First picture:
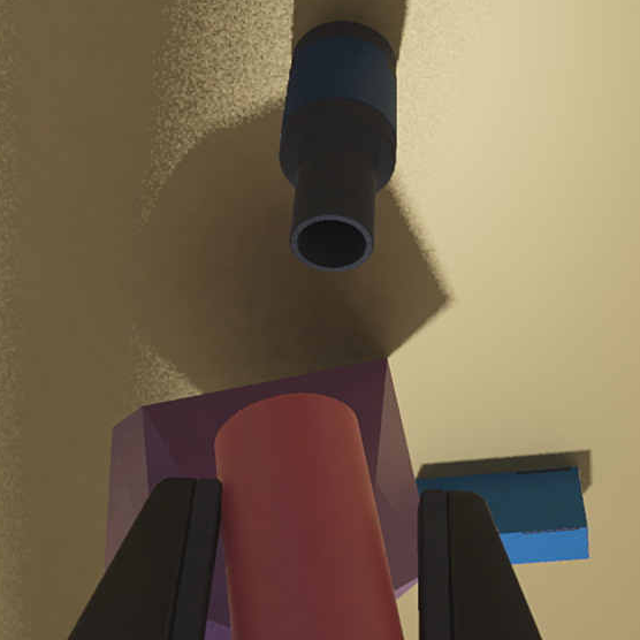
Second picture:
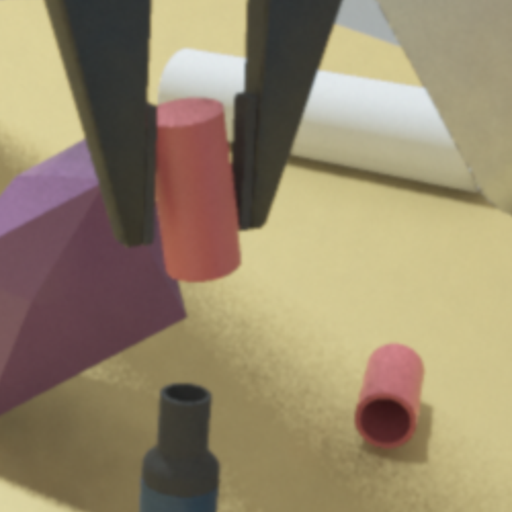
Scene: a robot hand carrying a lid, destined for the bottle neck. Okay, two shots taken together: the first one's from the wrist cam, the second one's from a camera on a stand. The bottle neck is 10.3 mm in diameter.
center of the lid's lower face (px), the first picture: (286, 434)
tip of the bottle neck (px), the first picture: (331, 244)
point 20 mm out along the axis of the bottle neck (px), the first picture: (322, 382)
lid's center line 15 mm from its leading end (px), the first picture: (308, 575)
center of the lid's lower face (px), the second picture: (204, 265)
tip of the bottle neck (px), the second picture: (185, 393)
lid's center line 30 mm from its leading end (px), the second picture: (184, 119)
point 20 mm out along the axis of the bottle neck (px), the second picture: (192, 297)
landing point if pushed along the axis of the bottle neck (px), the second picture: (195, 387)
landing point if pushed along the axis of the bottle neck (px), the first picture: (304, 251)

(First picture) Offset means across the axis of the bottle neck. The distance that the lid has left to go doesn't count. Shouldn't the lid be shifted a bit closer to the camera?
Yes

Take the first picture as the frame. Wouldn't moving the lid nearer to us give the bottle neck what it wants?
Yes

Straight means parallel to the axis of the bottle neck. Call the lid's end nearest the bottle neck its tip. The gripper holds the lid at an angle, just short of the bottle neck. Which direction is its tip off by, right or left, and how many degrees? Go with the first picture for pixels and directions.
Left, 12 degrees

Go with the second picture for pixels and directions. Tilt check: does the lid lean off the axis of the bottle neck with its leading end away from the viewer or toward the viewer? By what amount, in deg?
away, 7°

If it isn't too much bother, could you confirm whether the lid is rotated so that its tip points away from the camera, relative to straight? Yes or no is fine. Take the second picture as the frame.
Yes
